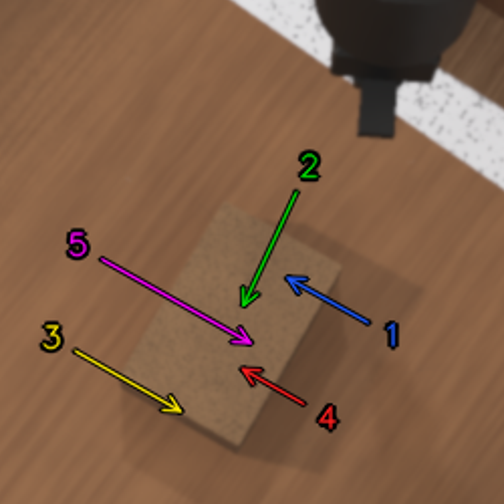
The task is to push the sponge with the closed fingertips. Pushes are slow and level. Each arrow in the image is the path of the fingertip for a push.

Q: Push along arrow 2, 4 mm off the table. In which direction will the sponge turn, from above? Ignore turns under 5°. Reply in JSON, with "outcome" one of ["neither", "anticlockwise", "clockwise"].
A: {"outcome": "neither"}
